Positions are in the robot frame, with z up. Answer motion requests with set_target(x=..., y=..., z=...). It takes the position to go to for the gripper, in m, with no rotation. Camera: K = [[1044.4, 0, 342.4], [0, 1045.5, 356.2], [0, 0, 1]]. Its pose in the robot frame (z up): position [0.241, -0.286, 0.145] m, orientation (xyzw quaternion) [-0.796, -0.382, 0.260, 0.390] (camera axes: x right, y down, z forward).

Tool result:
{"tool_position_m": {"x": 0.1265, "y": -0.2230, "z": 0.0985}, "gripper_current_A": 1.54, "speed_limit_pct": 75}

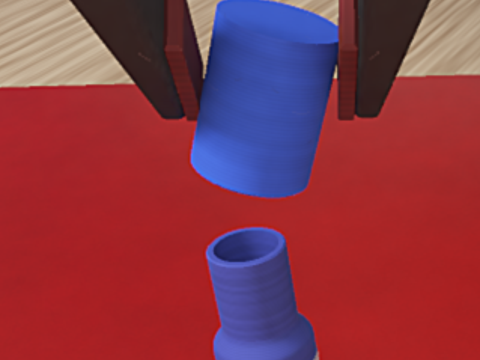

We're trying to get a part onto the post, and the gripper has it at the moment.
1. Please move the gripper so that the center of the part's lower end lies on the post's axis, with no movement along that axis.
set_target(x=0.1161, y=-0.2206, z=0.0985)
